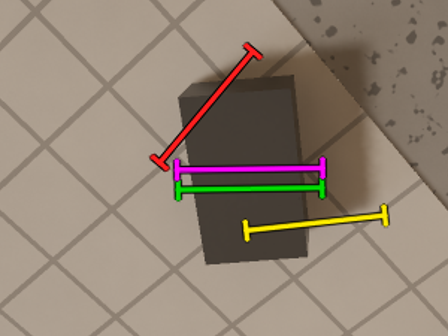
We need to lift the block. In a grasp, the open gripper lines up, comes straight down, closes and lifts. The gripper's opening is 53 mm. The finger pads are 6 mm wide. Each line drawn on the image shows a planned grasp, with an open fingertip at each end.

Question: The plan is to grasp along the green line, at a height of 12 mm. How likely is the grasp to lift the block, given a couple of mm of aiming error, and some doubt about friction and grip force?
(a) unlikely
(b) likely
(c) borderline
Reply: b
